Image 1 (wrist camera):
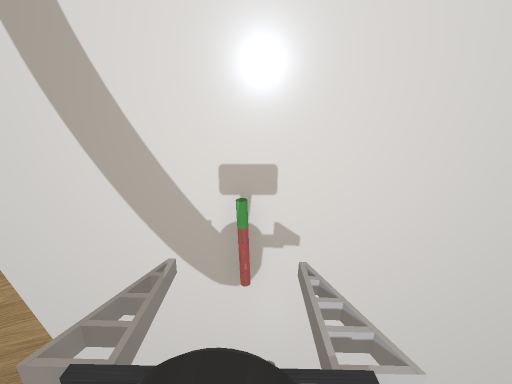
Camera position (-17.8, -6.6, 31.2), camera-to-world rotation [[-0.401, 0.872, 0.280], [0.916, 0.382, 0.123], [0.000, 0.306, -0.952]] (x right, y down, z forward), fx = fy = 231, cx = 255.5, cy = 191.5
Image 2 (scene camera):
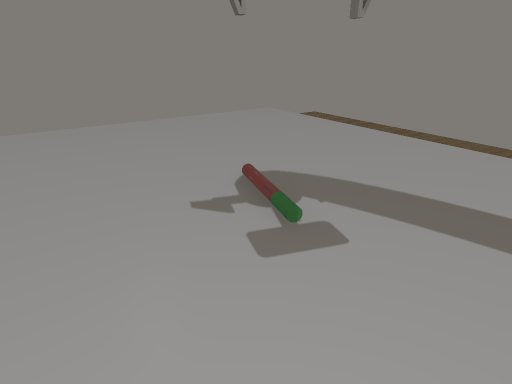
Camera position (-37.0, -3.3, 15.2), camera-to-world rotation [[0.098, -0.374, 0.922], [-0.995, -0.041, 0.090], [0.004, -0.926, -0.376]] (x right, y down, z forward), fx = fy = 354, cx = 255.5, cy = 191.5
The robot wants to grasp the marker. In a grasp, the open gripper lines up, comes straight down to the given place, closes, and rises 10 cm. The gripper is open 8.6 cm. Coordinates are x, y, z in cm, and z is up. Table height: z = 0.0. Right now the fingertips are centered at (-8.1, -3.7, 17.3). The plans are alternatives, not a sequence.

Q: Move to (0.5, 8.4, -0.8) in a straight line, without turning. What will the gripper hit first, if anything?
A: The table

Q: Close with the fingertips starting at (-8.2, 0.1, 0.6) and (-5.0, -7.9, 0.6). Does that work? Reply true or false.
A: true

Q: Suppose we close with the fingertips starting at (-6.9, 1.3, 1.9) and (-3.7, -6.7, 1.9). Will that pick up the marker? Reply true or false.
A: false
